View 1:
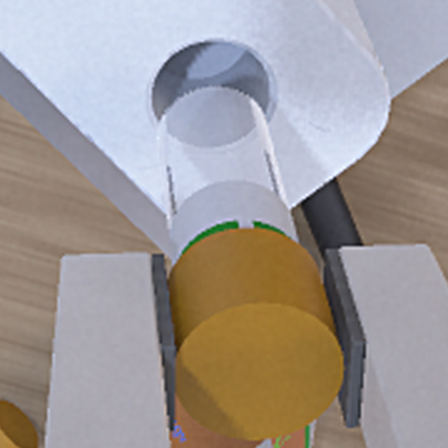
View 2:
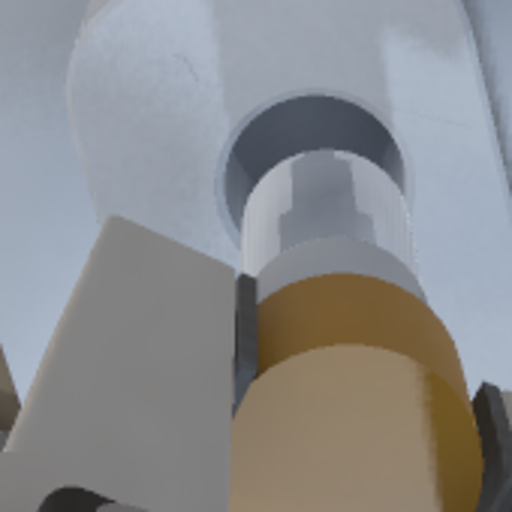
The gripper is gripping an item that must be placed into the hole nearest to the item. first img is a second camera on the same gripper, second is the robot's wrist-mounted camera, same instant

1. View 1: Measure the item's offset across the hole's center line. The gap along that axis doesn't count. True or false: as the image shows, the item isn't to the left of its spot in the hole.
False
